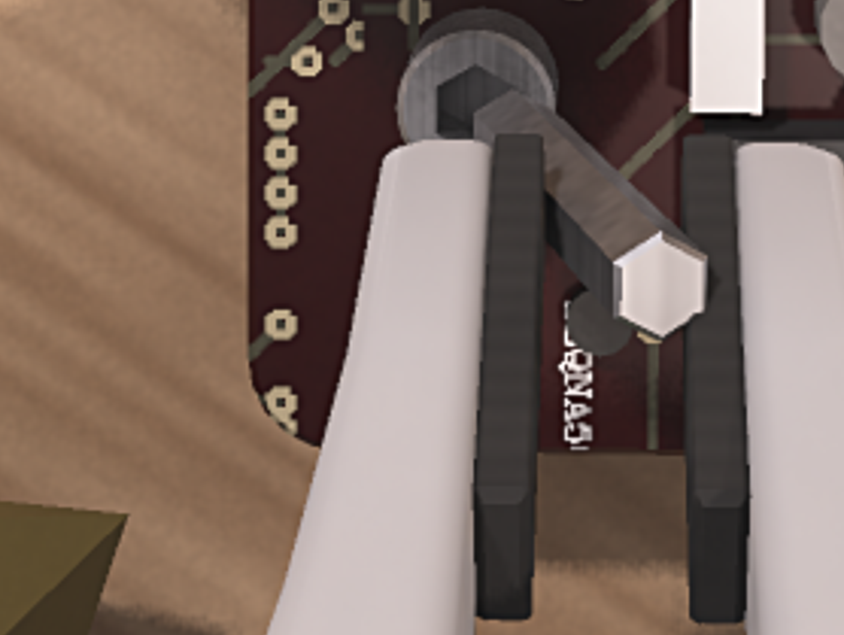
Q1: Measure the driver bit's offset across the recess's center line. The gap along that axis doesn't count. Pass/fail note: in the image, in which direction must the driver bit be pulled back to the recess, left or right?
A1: Left
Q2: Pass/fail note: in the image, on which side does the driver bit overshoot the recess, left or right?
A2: Right
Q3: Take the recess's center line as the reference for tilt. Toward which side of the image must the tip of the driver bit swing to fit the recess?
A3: Right
